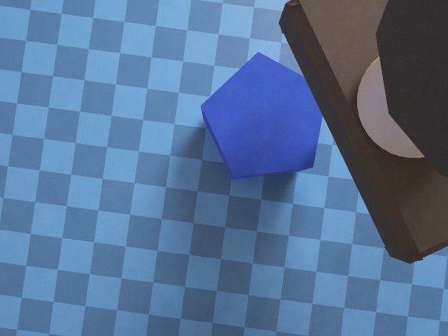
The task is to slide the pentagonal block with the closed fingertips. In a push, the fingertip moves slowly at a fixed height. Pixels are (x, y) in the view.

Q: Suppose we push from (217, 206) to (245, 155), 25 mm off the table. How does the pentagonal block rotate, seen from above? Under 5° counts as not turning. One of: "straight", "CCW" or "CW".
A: straight
